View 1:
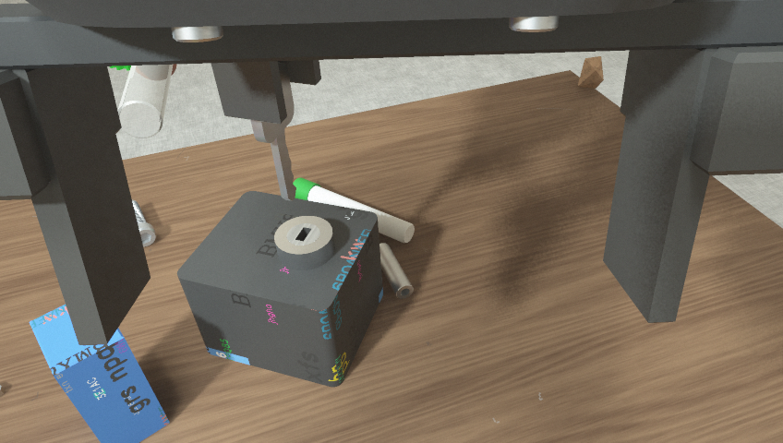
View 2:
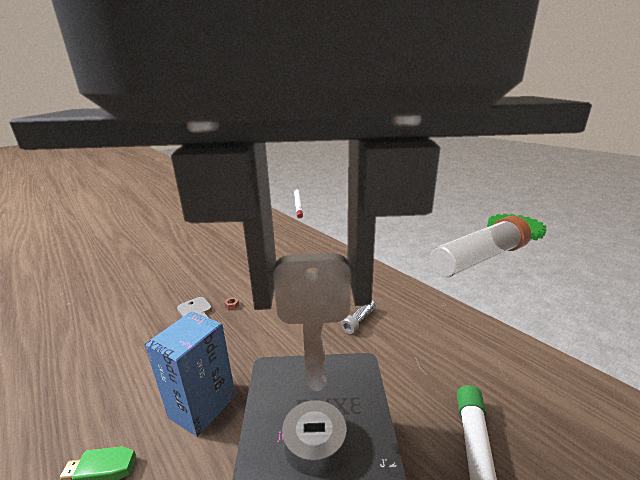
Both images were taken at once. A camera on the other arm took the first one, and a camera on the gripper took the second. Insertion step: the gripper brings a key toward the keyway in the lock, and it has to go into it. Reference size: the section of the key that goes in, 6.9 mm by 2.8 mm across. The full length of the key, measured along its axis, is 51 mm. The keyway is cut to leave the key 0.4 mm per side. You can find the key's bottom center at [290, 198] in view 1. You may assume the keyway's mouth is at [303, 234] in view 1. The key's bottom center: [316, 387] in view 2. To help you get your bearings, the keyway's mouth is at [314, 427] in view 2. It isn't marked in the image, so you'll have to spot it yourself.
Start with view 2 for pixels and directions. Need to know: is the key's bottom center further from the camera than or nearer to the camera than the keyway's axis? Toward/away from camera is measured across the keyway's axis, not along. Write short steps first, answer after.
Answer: View 2: bottom at [316, 387], keyway at [314, 427]
View 1: bottom at [290, 198], keyway at [303, 234]
Let g be the gap along the axis, d the offset away from view 2's camera, and s the offset to the right in view 2
s ≈ 1.4 mm
In view 2 it looks 11.9 mm out along the axis: 0.58 g + 0.81 d - 0.01 s = 11.9
In view 1 it looks -2.4 mm across the axis (right is positive): -0.86 d + 0.51 s = -2.4
Solving: g = 15.5 mm, d = 3.6 mm
Answer: further
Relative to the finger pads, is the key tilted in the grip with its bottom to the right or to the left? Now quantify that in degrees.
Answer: 0 degrees
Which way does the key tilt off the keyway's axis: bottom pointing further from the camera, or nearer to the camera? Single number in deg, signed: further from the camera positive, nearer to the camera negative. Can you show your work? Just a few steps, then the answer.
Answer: If it were straight, the key would be seen about 41° from end-on
It's seen about 41° from end-on
Its upper end leans 41 - 41 = 0°
Answer: 0
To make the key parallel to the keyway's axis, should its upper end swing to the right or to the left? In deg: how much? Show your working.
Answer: Bottom at [316, 387]
50 mm back along its center line: [311, 259]
If it were straight, that would be at [311, 259]
The difference has a component of 0.0 px to the left
At about 3.6 px/mm, that's 0.0 / 3.6 = 0.0 mm
Its upper end leans asin(0.0 / 50) = 0° that way
Answer: 0 degrees
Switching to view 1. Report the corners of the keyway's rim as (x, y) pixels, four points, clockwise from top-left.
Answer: [303, 227], [311, 228], [303, 241], [295, 239]
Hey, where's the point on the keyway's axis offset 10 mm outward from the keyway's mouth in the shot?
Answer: [299, 214]
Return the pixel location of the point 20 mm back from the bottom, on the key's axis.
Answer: [281, 153]
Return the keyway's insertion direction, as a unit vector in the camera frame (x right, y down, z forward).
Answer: [0.04, 0.77, 0.64]
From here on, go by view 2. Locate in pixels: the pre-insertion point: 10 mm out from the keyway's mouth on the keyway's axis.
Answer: [313, 408]
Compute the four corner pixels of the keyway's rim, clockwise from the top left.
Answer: [303, 423], [324, 422], [325, 431], [303, 432]
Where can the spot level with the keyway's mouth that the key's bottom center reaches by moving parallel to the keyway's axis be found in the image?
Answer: [317, 418]
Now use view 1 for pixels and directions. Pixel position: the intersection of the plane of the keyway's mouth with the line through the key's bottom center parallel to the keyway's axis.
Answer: [296, 230]
